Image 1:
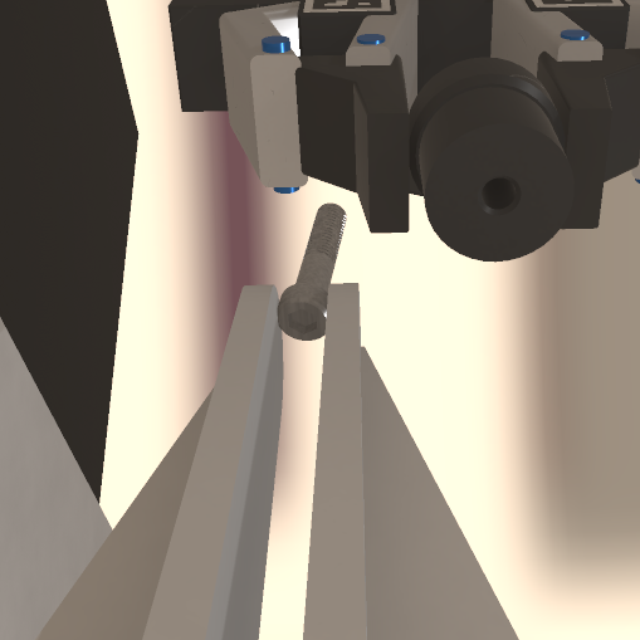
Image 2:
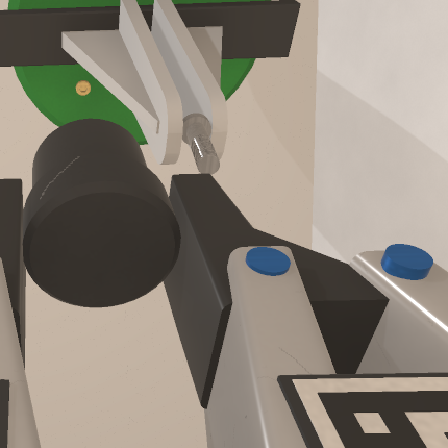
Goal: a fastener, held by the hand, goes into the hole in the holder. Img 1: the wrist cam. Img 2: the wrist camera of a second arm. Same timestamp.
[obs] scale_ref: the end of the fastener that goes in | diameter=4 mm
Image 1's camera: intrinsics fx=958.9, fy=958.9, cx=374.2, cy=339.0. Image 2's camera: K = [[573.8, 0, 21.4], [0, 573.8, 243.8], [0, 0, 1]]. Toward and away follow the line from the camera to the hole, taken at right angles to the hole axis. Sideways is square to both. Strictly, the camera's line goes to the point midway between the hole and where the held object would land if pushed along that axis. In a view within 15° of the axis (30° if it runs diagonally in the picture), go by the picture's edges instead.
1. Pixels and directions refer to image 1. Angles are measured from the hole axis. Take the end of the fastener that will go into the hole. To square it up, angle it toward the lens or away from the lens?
Away from the lens
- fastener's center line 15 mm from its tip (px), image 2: (198, 137)
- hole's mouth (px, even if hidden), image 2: (87, 170)
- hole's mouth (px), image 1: (499, 195)
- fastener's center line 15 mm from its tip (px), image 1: (312, 285)
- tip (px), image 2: (208, 165)
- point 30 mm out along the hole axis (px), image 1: (534, 316)
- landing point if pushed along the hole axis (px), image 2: (212, 172)
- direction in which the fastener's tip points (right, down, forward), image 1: [0.11, -0.63, 0.76]
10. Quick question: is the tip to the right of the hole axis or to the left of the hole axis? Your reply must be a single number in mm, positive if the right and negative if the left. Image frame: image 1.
-22
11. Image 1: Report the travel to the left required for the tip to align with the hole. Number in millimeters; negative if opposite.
-22
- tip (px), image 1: (331, 215)
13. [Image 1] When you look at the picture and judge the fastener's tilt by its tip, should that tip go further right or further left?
The tip should go further left.
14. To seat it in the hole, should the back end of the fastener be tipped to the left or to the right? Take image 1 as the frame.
right
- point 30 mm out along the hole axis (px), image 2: (76, 102)
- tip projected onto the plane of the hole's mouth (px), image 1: (332, 207)
